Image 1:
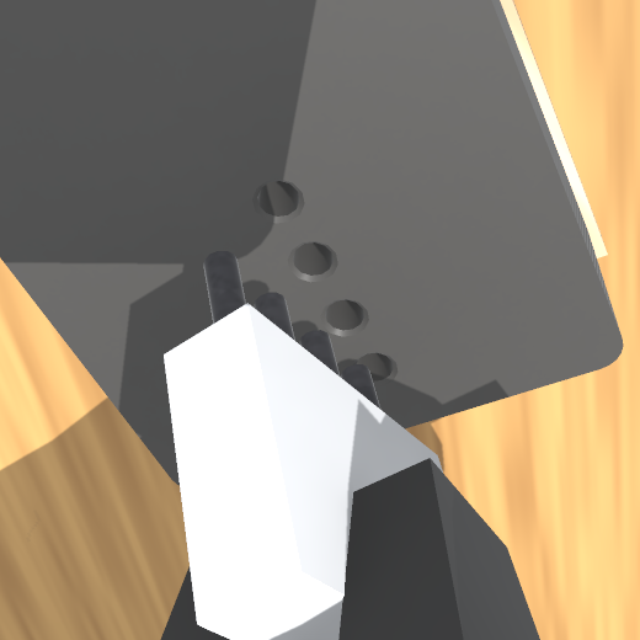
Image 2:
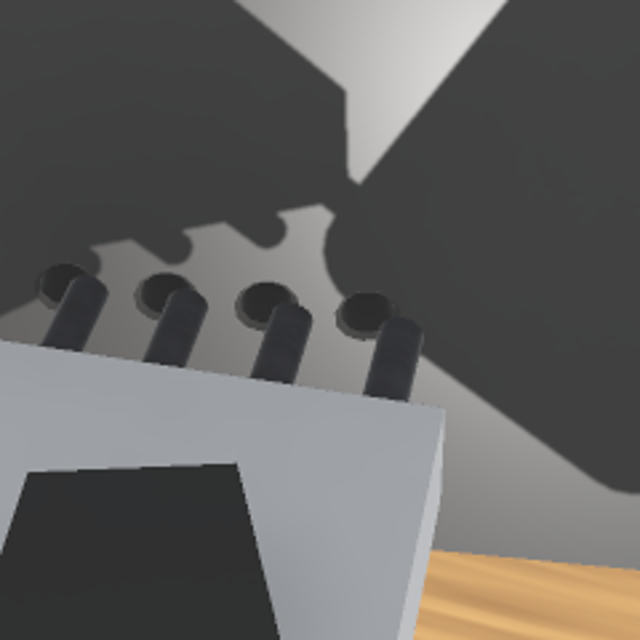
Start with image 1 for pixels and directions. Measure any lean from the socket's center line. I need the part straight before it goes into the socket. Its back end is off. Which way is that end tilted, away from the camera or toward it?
Away from the camera.
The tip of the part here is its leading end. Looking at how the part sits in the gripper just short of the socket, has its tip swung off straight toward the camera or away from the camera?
Its tip has swung 10.0° toward the camera.
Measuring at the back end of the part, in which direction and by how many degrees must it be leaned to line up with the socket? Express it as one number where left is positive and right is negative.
+12.6°
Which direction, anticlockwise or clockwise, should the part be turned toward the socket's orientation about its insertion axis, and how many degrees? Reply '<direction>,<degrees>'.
clockwise,9.8
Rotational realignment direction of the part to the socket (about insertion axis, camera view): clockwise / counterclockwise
clockwise
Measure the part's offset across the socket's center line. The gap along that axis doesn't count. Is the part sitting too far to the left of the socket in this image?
Yes
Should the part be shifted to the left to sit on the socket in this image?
No
